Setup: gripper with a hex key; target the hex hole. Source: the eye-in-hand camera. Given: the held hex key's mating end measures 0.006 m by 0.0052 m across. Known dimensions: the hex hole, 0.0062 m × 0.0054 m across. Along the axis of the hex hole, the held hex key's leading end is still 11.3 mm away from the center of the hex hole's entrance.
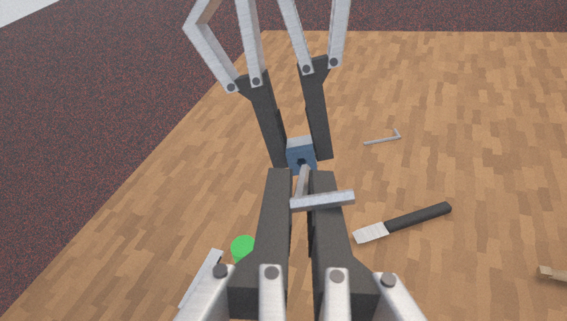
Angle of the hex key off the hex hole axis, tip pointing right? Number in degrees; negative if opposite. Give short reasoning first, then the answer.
Tip at (305,168)
50 mm back along its center line: (300,196)
If it were straight, that would be at (305,224)
The difference has a component of 5.3 px left
At about 2.4 px/mm, that's 5.3 / 2.4 = 2.2 mm
Its rear end leans asin(2.2 / 50) = 3° that way, so its tip points right
So: 3
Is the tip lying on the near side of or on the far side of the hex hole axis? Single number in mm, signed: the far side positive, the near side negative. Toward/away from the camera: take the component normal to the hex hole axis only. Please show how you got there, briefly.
Tip at (305,168), hex hole at (301,163)
Gap along the axis ≈ 11.3 mm
Pushed straight in, it lands at (305,159)
Its miss has a component of 3.4 px to the near side
Scale that way ≈ 1.5 px/mm
Offset = 3.4 / 1.5 = 2.3 mm
So: -2.3
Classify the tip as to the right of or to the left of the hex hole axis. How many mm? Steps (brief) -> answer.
Tip at (305,168), hex hole at (301,163)
Gap along the axis ≈ 11.3 mm
Pushed straight in, it lands at (305,159)
Its miss has a component of 3.5 px right
Scale that way ≈ 1.69 px/mm
Offset = 3.5 / 1.69 = 2.1 mm
So: Right, 2.1 mm
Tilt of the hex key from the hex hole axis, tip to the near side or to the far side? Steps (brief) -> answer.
If it were straight, the hex key would be seen about 28° from end-on
It's seen about 13° from end-on
Its rear end leans 28 - 13 = 15° to the near side, so its tip points to the far side
So: Far side
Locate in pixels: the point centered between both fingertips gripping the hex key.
(299,184)
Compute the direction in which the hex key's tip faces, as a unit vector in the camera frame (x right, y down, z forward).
[0.11, -0.20, 0.97]
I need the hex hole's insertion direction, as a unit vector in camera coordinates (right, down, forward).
[0.06, -0.45, 0.89]
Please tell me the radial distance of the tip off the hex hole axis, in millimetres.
3.1 mm
